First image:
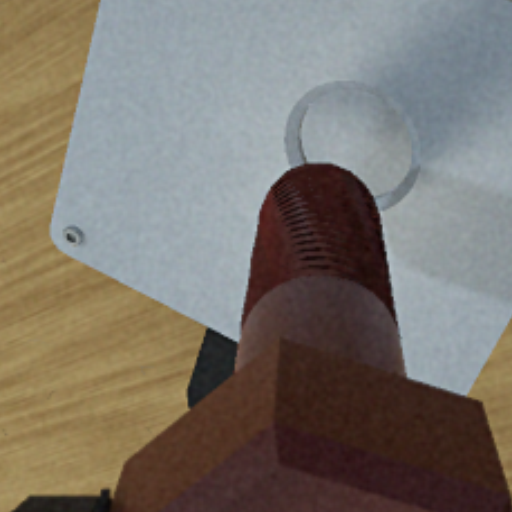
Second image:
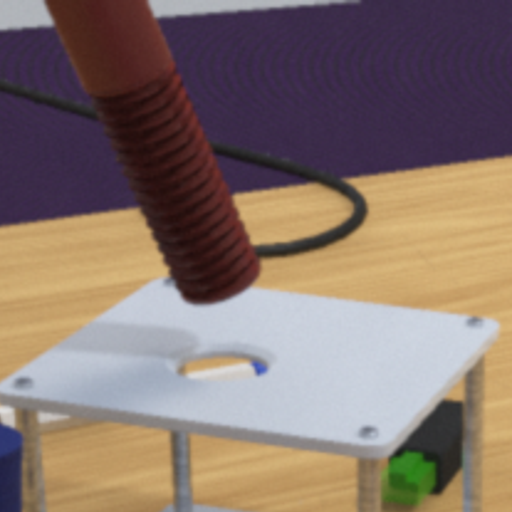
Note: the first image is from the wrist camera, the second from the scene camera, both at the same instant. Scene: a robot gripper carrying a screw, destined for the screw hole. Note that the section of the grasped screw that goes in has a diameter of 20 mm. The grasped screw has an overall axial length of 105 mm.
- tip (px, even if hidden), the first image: [319, 219]
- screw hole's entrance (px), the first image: [351, 149]
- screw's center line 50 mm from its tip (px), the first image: [319, 344]
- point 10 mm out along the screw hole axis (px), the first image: [333, 172]
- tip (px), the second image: [221, 282]
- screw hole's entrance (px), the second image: [222, 360]
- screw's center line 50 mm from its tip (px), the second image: [131, 81]
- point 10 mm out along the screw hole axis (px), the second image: [220, 318]
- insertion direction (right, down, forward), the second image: [-0.06, 0.89, 0.45]
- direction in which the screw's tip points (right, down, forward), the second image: [0.24, 0.75, 0.62]
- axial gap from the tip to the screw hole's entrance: 16.5 mm
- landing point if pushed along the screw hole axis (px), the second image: [224, 352]
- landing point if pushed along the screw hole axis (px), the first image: [349, 178]
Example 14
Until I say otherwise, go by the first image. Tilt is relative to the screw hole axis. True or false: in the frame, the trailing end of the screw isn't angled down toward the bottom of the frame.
True
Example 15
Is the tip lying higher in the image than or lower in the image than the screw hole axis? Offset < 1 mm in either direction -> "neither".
lower
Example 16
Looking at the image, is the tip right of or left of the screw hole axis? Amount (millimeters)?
left, 0.2 mm
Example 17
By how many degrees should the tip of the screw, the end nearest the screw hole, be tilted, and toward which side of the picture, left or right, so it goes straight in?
19° to the right
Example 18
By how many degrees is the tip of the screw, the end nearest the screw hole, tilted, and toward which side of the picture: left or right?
19° to the left
